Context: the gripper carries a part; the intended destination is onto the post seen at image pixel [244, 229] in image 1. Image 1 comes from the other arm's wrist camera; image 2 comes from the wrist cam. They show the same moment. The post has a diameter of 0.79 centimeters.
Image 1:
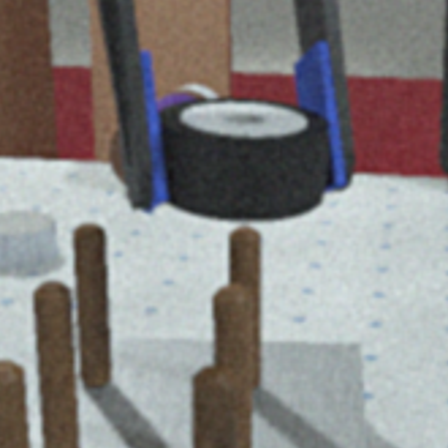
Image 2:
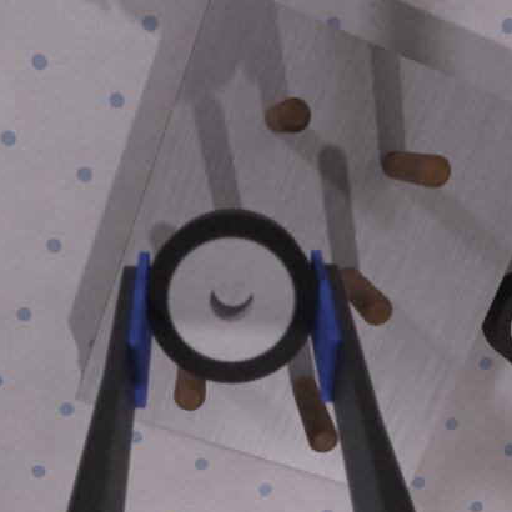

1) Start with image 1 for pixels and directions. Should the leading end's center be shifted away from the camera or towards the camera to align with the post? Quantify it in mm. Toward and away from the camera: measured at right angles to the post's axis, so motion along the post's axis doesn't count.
away, 33.4 mm
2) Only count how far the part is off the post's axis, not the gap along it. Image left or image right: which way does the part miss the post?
Image left
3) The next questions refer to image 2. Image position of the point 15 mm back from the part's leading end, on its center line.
(231, 300)
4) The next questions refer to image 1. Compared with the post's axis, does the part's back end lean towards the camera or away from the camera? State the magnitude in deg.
towards, 1°
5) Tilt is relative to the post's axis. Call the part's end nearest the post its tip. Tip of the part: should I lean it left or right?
Right.
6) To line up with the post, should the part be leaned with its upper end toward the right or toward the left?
Its upper end should be leaned toward the left.
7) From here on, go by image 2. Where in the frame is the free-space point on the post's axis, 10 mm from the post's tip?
(188, 414)
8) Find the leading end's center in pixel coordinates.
(232, 286)
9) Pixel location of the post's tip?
(189, 398)
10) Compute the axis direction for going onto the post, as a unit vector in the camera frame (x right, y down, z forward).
[-0.09, -0.23, 0.97]
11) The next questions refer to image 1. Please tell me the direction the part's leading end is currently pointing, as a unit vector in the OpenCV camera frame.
[-0.06, 0.94, 0.33]
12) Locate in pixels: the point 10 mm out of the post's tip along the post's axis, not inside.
(244, 186)
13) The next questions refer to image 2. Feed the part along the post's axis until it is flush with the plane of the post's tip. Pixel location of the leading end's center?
(230, 269)
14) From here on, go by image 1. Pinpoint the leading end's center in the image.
(240, 194)
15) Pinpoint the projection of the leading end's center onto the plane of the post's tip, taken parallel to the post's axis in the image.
(240, 284)
